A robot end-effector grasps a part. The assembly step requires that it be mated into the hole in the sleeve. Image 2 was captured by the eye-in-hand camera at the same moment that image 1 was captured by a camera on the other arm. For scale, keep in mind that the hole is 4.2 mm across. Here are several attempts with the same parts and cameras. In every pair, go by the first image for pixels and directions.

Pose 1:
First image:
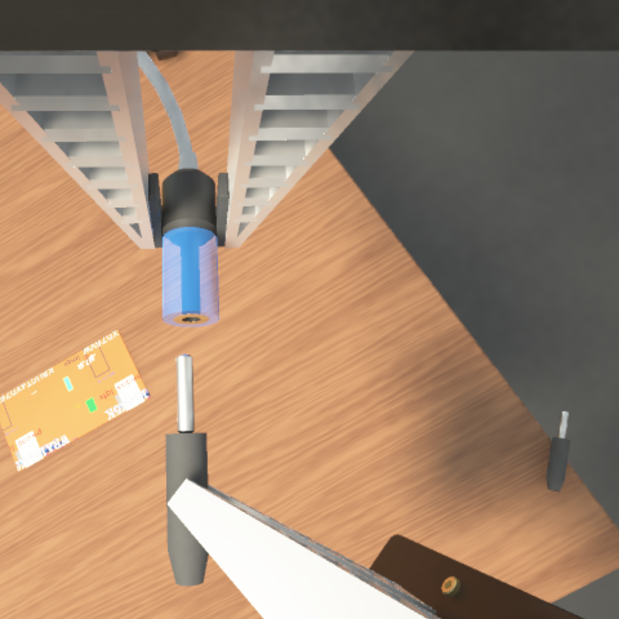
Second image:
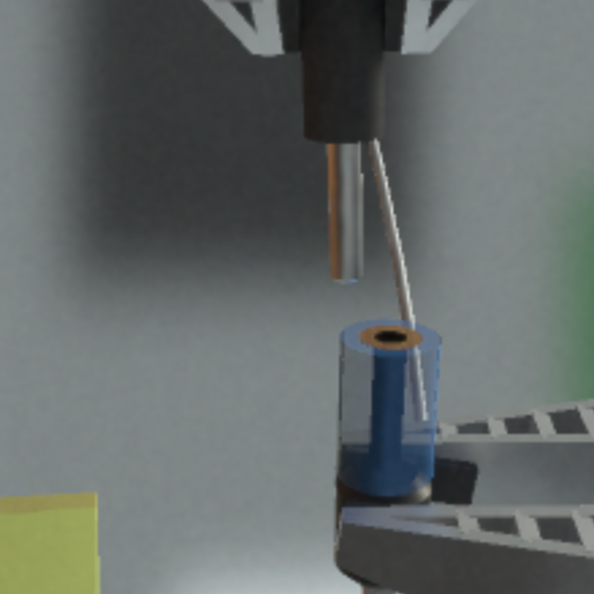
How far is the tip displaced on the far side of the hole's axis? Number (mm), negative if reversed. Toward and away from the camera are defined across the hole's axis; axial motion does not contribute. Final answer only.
5.7
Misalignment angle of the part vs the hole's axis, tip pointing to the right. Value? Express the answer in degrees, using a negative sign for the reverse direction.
-0.4
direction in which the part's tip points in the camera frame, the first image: [-0.03, -0.99, 0.14]

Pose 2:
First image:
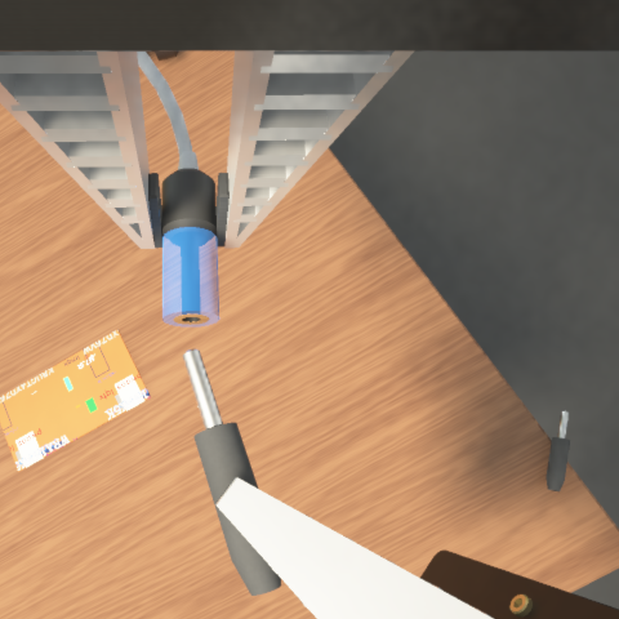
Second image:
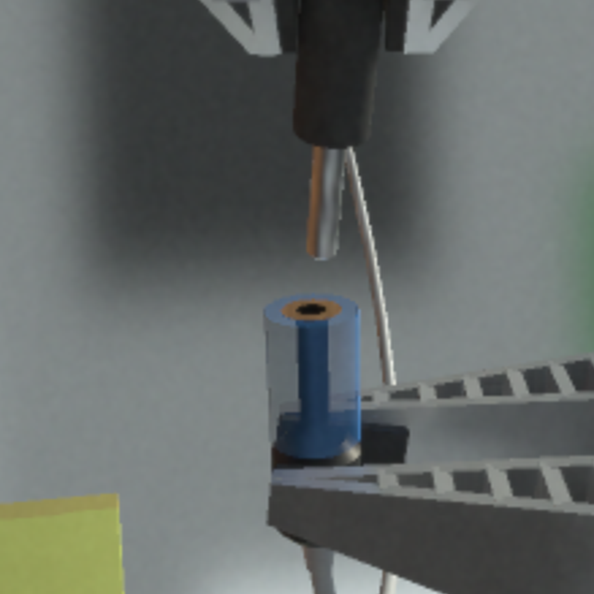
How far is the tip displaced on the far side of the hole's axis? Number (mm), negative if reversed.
-1.5
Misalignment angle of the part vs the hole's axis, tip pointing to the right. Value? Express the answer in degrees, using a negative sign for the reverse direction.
-15.7
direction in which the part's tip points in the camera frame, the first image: [-0.30, -0.92, 0.26]

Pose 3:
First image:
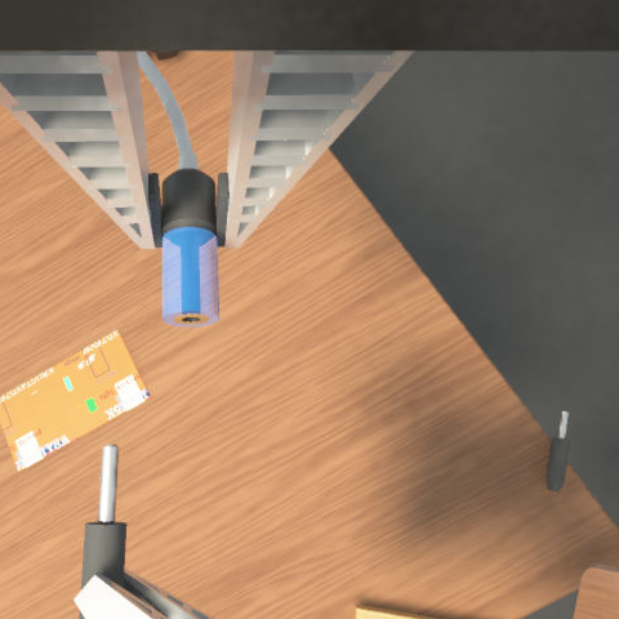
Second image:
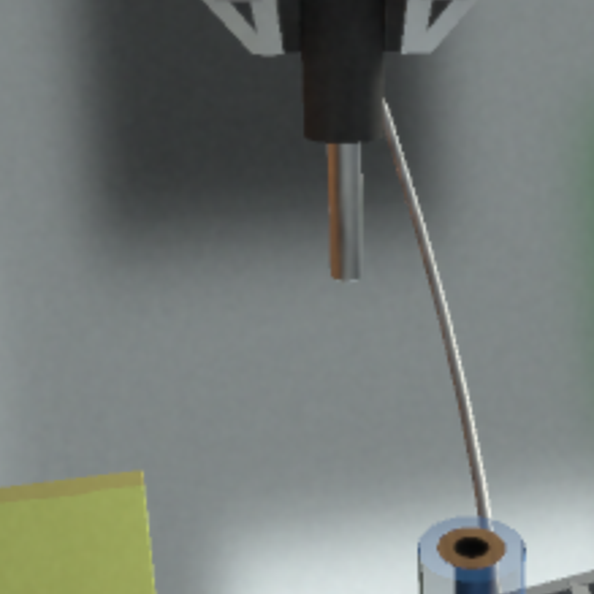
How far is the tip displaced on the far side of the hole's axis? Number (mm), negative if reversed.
14.9
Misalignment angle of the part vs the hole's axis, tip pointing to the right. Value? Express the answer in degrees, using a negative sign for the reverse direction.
2.6
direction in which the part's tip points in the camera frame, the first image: [0.02, -0.98, 0.22]
